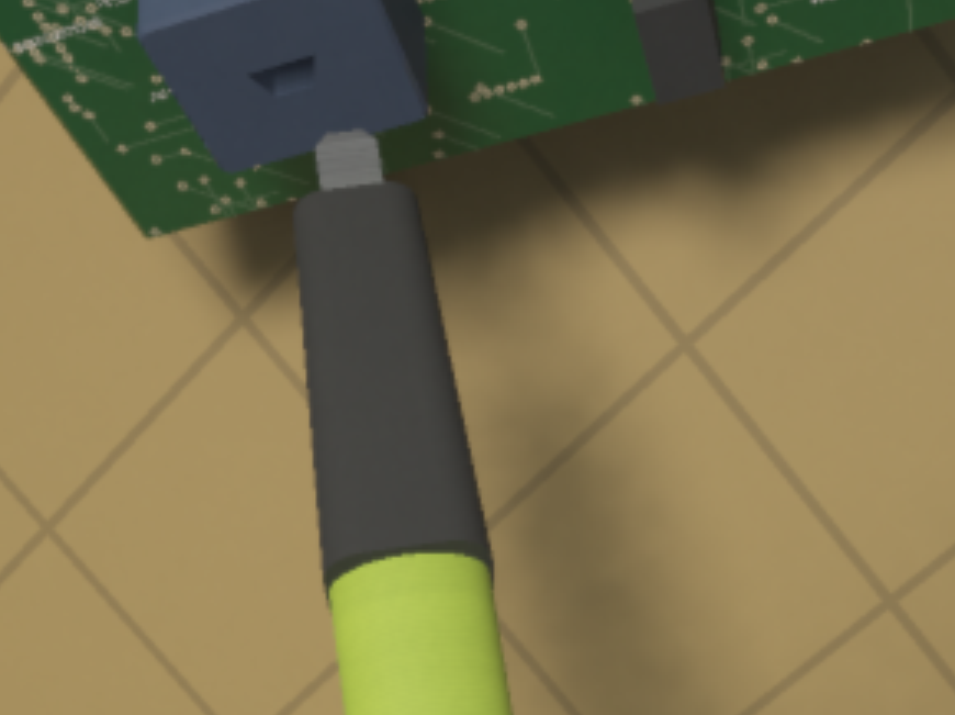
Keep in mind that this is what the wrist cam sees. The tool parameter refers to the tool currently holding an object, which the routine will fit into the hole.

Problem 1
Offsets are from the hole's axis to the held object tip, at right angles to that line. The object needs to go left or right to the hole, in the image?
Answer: Left

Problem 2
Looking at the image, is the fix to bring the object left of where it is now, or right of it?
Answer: The fix is to bring it left.

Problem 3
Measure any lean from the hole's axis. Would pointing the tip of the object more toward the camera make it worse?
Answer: No

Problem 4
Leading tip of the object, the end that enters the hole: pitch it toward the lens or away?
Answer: Toward the lens

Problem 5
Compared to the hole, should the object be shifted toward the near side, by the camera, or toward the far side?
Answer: Toward the near side, 1 mm.

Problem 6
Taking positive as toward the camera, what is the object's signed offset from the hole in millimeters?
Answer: -1 mm

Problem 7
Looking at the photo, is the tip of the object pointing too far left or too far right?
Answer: It's pointing too far left.

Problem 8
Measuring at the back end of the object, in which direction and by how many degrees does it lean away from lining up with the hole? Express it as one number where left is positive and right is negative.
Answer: -5°

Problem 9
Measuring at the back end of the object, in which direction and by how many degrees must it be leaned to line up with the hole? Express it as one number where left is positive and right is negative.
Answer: +5°

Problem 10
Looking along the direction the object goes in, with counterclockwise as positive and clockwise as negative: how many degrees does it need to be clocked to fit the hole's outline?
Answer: 16°

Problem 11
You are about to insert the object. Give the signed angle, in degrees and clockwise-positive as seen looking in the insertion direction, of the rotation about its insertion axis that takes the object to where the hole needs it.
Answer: -16°

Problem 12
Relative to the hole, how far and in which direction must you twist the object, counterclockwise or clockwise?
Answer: Twist it 16° counterclockwise.
